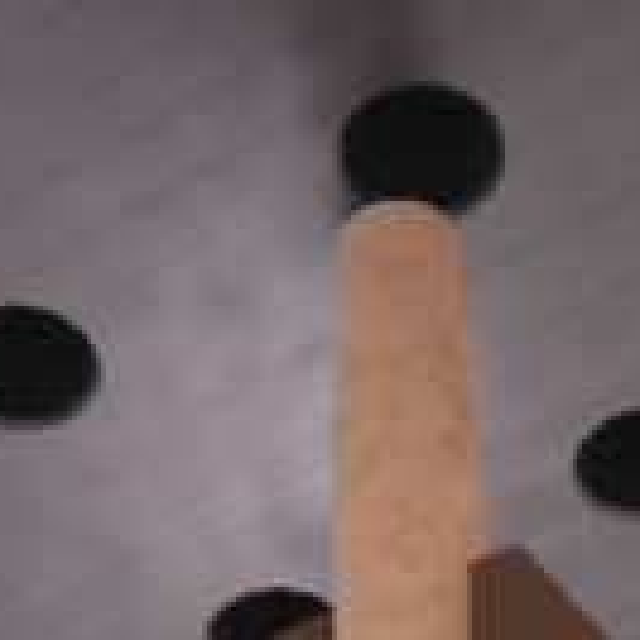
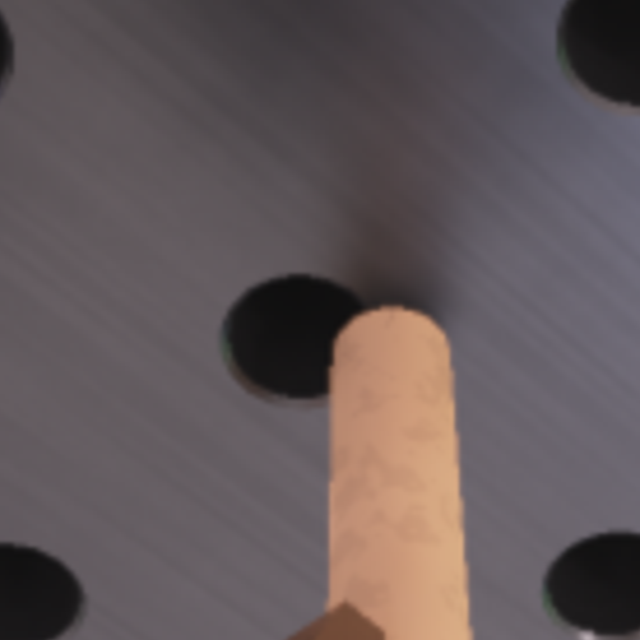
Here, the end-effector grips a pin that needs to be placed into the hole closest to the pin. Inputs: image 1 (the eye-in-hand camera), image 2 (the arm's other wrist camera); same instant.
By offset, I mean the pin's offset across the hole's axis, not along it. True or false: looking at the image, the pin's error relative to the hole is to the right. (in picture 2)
True
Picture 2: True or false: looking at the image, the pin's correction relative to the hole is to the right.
False
